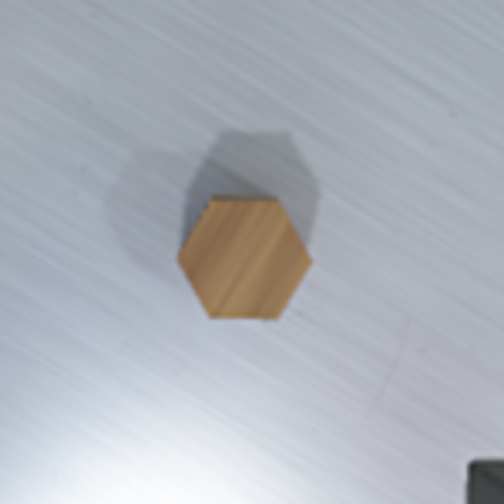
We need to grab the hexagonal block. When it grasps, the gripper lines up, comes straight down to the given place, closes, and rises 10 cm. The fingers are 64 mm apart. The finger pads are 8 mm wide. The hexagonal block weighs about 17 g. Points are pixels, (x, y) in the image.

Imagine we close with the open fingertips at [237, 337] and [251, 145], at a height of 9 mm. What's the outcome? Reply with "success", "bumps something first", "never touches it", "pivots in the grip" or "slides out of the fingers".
success
